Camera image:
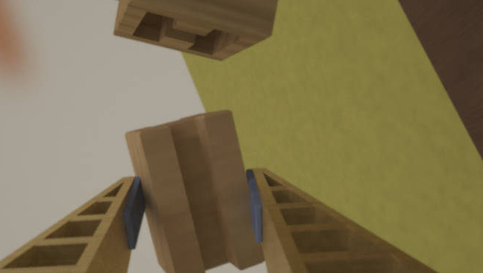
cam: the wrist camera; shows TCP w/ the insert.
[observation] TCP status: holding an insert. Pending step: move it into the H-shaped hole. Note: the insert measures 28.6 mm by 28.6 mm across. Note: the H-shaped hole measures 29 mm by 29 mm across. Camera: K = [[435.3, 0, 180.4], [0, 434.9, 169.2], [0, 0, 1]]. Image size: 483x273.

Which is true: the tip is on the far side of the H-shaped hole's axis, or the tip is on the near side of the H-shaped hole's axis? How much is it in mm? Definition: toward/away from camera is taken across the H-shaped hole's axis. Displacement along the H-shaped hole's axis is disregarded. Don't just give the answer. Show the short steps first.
Tip at [173, 121], H-shaped hole at [183, 36]
Gap along the axis ≈ 26.6 mm
Pushed straight in, it lands at [188, 38]
Its miss has a component of 1.8 px to the far side
Scale that way ≈ 0.87 px/mm
Offset = 1.8 / 0.87 = 2.1 mm
=> 2.1 mm to the far side

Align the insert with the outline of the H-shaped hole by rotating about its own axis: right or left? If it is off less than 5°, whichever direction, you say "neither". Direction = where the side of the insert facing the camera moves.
neither

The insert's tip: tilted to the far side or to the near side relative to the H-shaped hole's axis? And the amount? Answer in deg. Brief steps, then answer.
If it were straight, the insert would be seen about 86° from end-on
It's seen about 92° from end-on
Its tail end leans 92 - 86 = 6° to the far side, so its tip points to the near side
=> 6° to the near side

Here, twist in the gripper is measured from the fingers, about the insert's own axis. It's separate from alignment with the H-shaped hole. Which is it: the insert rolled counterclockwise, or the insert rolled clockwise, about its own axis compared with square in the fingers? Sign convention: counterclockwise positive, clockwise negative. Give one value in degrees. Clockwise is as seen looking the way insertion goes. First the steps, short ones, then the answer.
Across its tip, its midline runs from [133, 131] to [212, 111]
Square in the fingers, that would run from [133, 131] to [214, 111]
So it's rolled about 20° clockwise
=> -20

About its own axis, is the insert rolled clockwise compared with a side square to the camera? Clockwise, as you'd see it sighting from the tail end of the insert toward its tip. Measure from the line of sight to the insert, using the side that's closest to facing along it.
yes

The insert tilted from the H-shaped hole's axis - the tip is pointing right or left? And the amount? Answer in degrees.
24° left

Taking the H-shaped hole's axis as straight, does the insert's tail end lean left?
no

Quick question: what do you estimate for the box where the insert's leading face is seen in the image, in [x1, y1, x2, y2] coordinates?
[126, 109, 227, 132]

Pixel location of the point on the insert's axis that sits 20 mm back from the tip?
[188, 181]

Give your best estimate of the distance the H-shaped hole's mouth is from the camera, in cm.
14.2 cm

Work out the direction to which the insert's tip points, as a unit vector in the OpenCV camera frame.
[-0.24, -0.96, -0.14]

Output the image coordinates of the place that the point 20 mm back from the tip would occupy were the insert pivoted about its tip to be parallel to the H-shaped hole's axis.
[162, 183]
